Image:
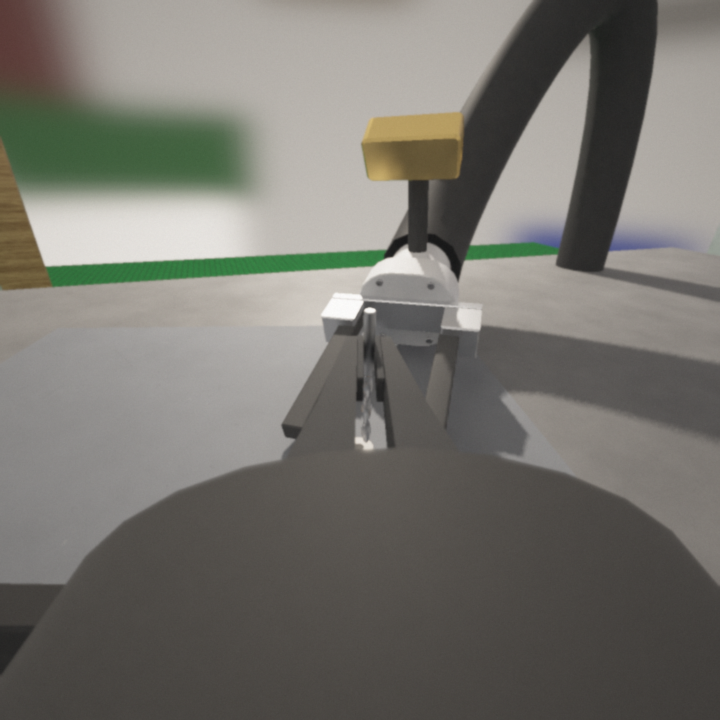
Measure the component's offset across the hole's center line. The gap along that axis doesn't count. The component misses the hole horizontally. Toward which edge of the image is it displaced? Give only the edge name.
right
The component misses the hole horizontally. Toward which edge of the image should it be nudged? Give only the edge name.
left
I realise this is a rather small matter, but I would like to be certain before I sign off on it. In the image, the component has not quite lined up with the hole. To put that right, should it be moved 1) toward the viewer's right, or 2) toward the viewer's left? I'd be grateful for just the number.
2
